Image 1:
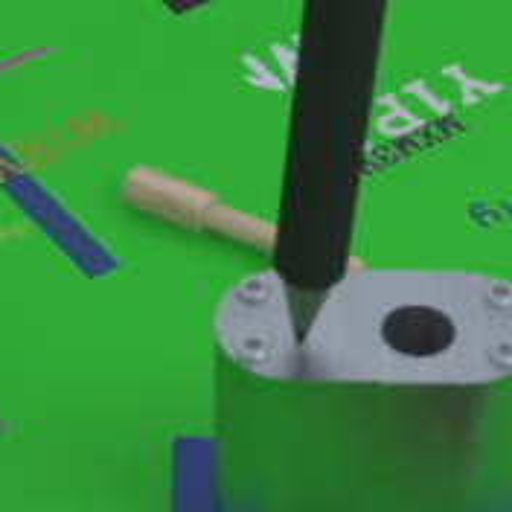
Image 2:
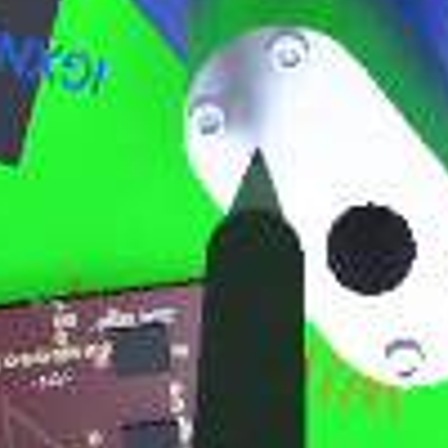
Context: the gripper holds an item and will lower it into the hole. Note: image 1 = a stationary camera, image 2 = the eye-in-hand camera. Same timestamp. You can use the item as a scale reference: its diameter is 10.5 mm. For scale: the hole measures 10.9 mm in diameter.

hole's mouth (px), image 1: (417, 330)
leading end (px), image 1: (299, 342)
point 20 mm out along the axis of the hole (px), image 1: (426, 228)
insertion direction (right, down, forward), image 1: [-0.04, 0.69, 0.72]
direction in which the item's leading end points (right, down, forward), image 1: [-0.10, 0.61, 0.78]
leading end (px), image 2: (258, 152)
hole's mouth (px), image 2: (370, 249)
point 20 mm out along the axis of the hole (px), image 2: (388, 361)
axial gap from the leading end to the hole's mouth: 0.2 mm
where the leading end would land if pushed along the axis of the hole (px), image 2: (258, 151)
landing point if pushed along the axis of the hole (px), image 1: (299, 343)
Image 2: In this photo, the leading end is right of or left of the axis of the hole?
left
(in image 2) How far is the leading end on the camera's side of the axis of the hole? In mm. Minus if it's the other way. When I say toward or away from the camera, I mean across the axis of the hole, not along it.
12.7
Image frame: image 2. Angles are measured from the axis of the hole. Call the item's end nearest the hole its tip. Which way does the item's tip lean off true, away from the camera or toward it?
Toward
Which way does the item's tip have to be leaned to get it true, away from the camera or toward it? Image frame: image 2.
Away
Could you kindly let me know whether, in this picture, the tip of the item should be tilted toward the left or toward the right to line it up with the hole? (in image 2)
The tip should be tilted toward the left.
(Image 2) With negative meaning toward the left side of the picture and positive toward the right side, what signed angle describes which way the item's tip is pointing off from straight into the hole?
+3.0°
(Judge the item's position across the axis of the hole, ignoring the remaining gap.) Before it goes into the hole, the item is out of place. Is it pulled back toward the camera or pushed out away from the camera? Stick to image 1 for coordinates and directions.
Pulled back
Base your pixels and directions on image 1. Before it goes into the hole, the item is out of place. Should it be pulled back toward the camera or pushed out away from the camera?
Pushed out
